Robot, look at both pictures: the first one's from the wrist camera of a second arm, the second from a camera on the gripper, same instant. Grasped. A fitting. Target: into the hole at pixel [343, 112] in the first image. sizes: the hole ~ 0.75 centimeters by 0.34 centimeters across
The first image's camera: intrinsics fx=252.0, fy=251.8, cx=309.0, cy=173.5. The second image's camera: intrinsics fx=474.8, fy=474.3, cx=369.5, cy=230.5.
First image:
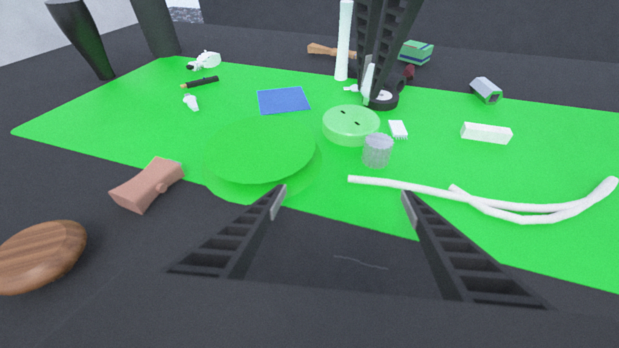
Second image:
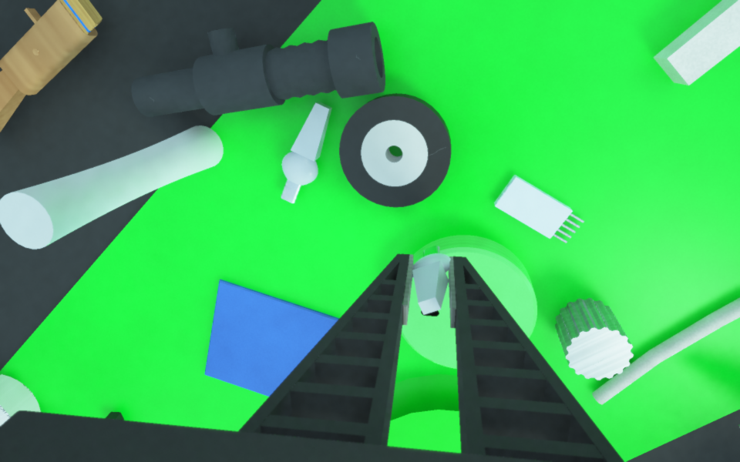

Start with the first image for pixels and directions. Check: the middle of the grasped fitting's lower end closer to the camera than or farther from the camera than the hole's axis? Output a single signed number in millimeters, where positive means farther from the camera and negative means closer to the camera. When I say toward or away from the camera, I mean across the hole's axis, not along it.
18.5
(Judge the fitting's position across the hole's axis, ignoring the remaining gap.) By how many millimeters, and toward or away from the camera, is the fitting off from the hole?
18.5 mm away from the camera.
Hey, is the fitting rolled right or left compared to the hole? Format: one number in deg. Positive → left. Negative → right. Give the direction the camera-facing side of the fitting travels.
-24
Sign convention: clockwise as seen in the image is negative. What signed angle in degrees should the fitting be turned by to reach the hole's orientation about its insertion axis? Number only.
-24
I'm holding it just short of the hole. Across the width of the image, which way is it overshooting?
To the right.
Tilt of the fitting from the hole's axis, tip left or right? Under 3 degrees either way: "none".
none
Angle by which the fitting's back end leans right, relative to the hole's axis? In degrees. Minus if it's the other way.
1
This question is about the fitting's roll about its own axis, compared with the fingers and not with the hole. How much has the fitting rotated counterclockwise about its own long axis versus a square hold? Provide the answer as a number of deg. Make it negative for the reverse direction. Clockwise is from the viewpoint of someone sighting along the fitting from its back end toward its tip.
24
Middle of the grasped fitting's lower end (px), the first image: [365, 104]
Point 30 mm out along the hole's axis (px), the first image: [345, 84]
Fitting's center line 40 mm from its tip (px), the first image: [372, 67]
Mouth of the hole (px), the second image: [430, 312]
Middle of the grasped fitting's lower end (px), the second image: [431, 249]
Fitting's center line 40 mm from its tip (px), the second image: [429, 302]
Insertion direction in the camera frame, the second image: [0.17, -0.37, 0.92]
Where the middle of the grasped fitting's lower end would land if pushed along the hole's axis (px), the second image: [431, 248]
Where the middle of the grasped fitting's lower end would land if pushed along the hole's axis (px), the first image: [365, 105]
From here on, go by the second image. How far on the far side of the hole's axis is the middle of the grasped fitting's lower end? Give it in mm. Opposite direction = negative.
-28.6
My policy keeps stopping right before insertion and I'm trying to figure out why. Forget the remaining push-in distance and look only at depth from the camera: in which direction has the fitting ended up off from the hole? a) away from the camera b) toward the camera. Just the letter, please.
b
